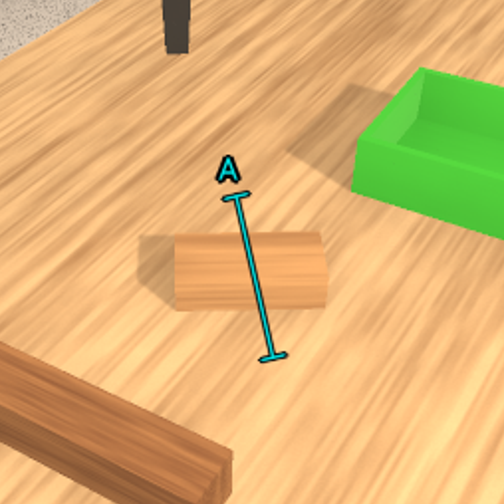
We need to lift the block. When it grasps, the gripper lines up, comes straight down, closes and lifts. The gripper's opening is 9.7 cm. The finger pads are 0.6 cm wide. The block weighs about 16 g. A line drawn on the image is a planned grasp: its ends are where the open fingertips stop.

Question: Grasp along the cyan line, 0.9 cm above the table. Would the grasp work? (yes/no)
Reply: yes
